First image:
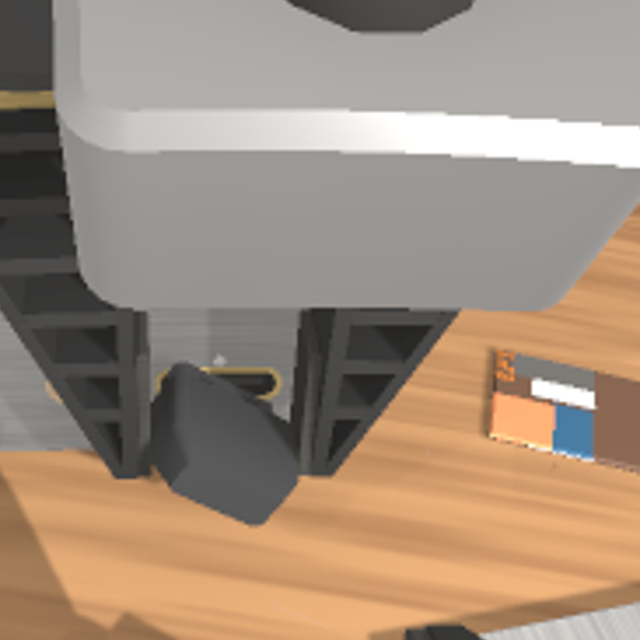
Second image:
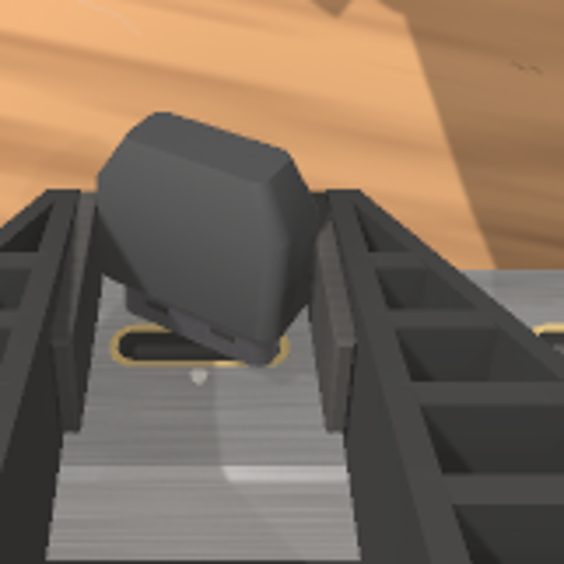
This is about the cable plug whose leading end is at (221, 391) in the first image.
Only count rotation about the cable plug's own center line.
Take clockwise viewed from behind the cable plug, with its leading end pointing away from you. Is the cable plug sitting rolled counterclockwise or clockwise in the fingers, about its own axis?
Clockwise
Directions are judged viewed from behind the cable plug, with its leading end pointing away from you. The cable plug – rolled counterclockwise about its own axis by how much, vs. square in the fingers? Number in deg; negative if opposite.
-30
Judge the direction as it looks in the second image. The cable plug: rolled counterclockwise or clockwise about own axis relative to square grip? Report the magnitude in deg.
Clockwise, 30 degrees
